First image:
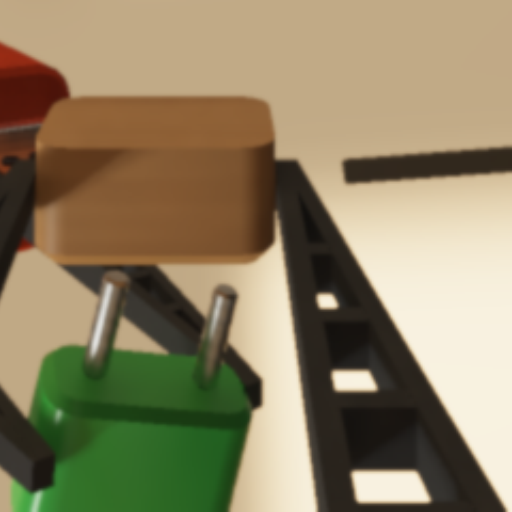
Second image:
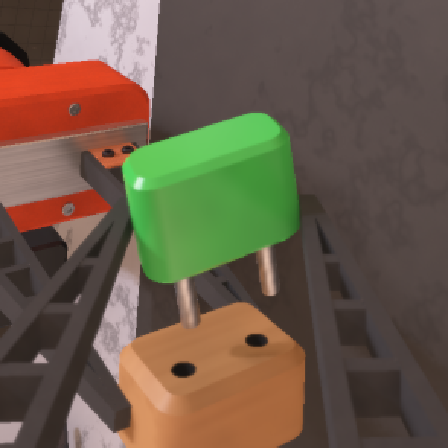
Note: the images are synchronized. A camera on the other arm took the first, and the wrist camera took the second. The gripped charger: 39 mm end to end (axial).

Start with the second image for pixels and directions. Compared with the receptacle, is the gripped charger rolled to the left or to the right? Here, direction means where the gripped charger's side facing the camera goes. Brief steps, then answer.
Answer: Across its tip, its midline runs from (182,327) to (279,287)
Matched to the receptacle, that would run from (187,335) to (273,280)
So it's rolled about 14° to the left
Final answer: Left

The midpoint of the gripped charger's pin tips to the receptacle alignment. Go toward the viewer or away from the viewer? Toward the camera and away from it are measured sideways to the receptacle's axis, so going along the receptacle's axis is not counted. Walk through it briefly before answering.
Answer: The second image: tip at (232,306), receptacle at (221,354)
The first image: tip at (173,282), receptacle at (156,223)
Let g be the gap along the axis, d the offset away from the second image's camera, and s the offset to the right in the second image
s ≈ 2.0 mm
In the second image it looks 9.0 mm out along the axis: 0.85 g + 0.53 d = 9.0
In the first image it looks 2.8 mm across the axis (right is positive): 0.52 d + 0.86 s = 2.8
Solving: g = 9.3 mm, d = 2.1 mm
Final answer: Toward

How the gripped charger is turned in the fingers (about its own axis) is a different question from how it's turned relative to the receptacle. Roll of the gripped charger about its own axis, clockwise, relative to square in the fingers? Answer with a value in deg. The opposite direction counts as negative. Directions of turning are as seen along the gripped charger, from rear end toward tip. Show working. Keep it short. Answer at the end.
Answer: Across its tip, its midline runs from (182,327) to (279,287)
Square in the fingers, that would run from (180,313) to (283,299)
So it's rolled about 21° anticlockwise
Final answer: -21

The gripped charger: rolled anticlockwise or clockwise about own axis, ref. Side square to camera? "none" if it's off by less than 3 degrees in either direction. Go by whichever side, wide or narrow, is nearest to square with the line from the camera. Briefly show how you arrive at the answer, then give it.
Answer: Across its tip, its midline runs from (182,327) to (279,287)
Square to the camera, that would run from (180,318) to (282,294)
So it's rolled about 13° anticlockwise
Final answer: Anticlockwise

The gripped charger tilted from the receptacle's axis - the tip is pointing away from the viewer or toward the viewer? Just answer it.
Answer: Away

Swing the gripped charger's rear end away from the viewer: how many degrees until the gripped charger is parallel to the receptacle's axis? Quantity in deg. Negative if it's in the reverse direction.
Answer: 10

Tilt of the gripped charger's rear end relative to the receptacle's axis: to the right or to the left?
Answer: Left

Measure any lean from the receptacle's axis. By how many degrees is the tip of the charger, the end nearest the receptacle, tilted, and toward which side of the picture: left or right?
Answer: 10° to the right

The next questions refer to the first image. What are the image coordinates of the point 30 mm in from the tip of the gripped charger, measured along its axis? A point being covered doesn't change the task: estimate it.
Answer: (129,462)

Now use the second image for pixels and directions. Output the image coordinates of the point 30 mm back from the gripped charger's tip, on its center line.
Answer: (211,183)

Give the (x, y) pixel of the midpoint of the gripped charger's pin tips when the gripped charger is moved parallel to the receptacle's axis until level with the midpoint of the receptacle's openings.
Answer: (230,348)

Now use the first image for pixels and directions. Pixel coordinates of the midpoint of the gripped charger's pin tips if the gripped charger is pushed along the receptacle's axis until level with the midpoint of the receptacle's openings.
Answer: (173,224)
